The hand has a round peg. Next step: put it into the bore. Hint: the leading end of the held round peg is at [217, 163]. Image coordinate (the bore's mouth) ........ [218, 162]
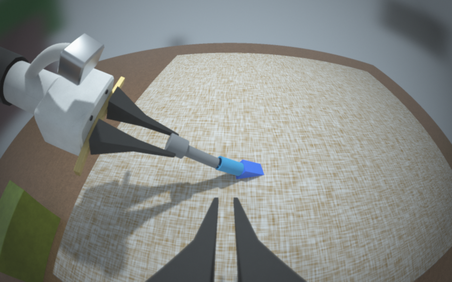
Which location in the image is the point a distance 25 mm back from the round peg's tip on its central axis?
[198, 155]

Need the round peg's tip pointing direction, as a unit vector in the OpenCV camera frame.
[0.81, 0.40, 0.42]

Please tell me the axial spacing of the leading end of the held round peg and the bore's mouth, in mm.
0.7

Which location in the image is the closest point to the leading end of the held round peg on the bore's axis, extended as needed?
[218, 162]

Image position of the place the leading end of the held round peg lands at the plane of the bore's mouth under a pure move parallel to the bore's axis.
[217, 163]

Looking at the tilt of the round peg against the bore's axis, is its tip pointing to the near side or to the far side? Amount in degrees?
3° to the near side

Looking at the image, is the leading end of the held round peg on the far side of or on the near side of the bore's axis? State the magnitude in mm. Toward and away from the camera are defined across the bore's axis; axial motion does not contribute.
Can't tell exactly from this view: somewhere between 2.0 mm to the near side and 8.0 mm to the far side. I'd look again from closer, or from another side.

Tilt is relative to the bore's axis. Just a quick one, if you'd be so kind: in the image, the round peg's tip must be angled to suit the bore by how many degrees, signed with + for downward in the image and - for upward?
-5°

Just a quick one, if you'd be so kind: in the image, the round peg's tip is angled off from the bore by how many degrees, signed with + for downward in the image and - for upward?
+5°
